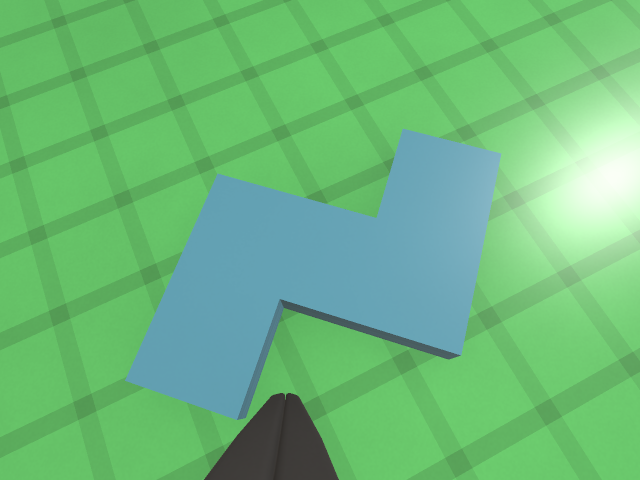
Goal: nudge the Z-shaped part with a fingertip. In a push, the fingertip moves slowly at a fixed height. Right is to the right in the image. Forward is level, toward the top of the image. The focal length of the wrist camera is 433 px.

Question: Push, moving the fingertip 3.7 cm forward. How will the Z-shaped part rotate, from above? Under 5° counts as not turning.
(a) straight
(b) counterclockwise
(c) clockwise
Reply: c
